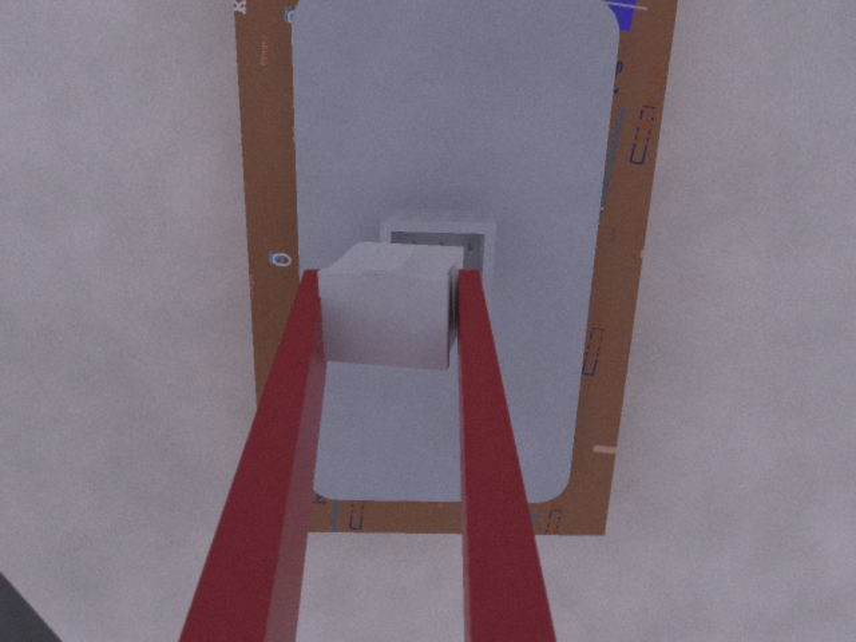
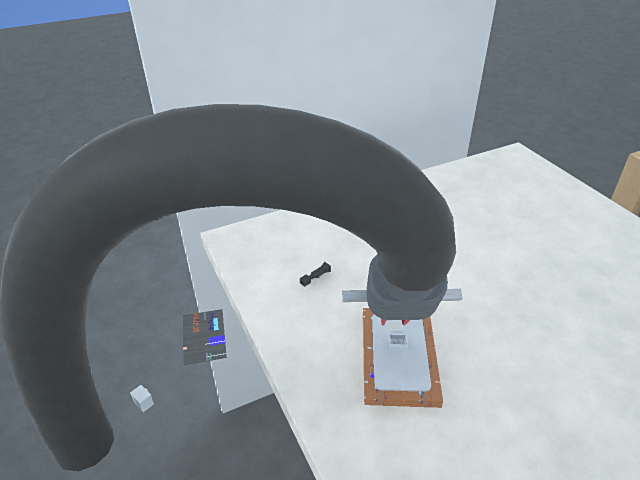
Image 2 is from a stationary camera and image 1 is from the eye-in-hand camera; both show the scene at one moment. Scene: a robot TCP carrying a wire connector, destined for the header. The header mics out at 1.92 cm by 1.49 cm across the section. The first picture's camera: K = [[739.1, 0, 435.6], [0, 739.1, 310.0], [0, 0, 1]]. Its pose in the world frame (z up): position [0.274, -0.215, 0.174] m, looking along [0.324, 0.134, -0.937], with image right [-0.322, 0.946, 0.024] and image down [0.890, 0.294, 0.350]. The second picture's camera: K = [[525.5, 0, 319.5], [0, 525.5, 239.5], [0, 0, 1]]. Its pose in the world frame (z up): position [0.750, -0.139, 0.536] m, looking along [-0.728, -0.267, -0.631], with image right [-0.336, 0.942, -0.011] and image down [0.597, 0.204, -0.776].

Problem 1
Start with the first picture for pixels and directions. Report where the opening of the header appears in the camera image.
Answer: [436, 267]

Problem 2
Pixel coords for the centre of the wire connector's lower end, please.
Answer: [411, 282]

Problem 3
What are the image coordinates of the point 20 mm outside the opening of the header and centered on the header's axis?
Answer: [439, 299]

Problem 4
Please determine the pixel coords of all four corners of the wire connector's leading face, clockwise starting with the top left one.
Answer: [359, 241], [463, 246], [462, 323], [362, 317]

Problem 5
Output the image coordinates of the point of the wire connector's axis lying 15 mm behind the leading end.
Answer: [390, 311]

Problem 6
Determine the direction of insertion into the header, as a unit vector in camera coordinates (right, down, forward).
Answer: [-0.02, -0.35, 0.94]

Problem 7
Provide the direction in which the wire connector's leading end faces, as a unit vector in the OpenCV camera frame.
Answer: [0.19, -0.34, 0.92]

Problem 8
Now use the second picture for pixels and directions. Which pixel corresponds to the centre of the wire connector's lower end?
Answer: [395, 326]

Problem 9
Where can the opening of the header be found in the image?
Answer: [398, 339]

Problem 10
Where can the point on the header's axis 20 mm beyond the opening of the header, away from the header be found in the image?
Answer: [399, 328]

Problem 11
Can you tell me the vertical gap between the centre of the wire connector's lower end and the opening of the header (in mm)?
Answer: 20.5 mm

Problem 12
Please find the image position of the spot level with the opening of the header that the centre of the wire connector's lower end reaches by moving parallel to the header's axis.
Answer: [393, 337]

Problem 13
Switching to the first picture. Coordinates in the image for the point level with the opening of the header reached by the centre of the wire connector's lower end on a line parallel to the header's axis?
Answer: [412, 251]

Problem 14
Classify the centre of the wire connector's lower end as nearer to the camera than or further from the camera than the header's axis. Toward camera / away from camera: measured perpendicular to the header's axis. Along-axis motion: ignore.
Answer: Nearer

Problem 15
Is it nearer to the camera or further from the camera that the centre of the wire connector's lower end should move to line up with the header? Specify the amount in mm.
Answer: Further, 3.6 mm

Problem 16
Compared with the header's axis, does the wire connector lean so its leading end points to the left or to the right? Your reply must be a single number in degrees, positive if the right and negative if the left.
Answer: 13

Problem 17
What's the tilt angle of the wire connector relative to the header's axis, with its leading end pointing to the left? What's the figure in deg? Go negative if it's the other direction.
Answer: -13

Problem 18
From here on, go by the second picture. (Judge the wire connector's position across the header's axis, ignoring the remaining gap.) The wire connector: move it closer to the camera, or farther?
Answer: Closer

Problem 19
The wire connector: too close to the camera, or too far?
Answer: Too far
